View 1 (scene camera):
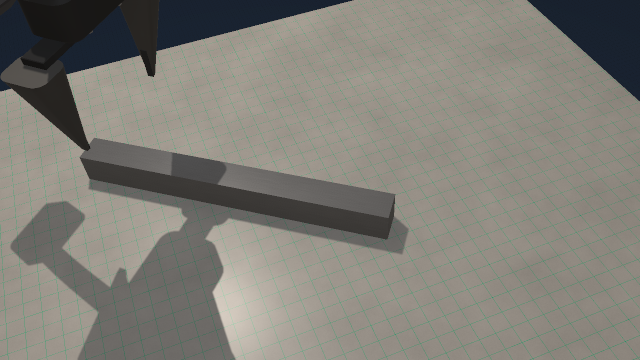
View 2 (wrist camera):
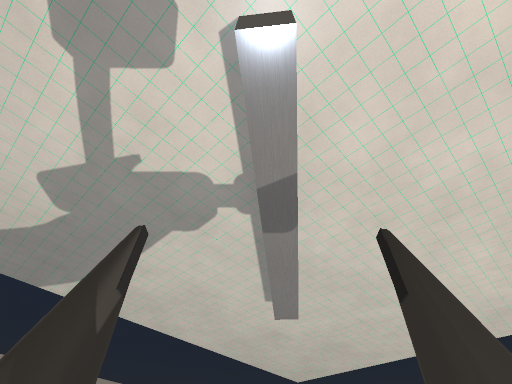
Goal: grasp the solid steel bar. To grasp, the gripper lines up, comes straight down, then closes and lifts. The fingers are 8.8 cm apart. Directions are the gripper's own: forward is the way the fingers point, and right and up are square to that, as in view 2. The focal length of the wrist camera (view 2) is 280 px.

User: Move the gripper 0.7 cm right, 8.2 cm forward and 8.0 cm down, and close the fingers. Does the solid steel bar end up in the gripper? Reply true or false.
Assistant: true

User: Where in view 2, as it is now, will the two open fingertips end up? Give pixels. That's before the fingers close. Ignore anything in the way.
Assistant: (214, 215) and (325, 217)

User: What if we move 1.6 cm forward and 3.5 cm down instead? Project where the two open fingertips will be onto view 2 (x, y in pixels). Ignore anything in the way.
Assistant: (175, 250) and (348, 252)

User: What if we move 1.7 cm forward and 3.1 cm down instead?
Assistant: (174, 243) and (349, 245)

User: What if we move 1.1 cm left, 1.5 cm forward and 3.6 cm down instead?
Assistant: (152, 252) and (325, 255)

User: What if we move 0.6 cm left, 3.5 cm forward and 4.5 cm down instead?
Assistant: (175, 234) and (326, 236)

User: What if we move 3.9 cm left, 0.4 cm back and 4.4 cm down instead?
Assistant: (88, 293) and (270, 297)

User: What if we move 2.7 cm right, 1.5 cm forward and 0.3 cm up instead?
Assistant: (220, 197) and (436, 200)

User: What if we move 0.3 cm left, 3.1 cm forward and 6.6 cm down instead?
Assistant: (186, 260) and (327, 262)
